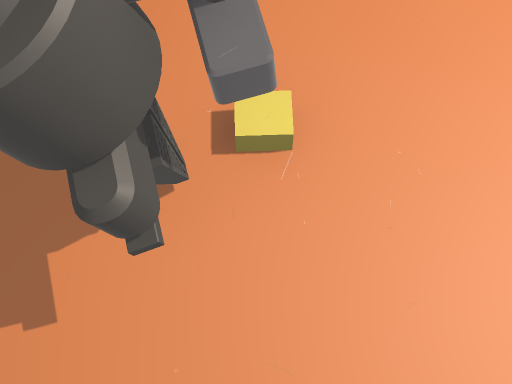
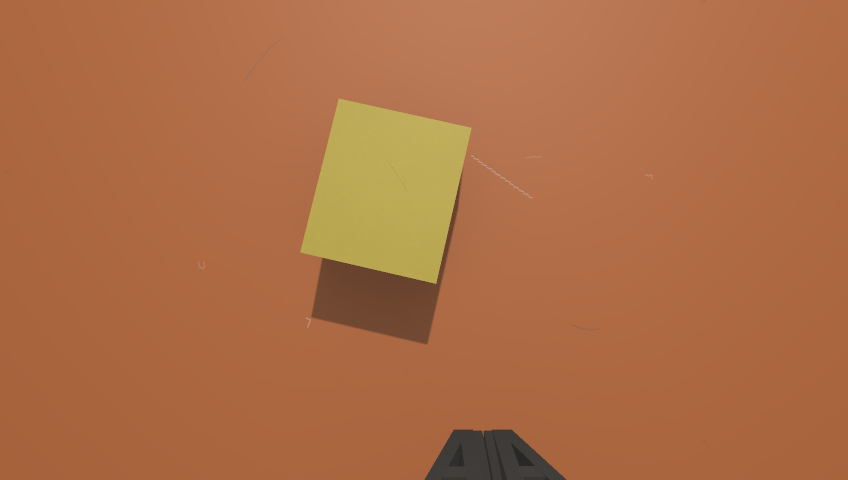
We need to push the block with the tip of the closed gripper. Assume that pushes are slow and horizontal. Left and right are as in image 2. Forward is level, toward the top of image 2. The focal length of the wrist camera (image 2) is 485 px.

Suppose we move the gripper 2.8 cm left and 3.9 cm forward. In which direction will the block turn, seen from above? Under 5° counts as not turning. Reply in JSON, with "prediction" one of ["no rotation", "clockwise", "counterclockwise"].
{"prediction": "clockwise"}

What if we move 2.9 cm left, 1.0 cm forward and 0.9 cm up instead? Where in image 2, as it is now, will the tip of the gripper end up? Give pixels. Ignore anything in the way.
(325, 405)
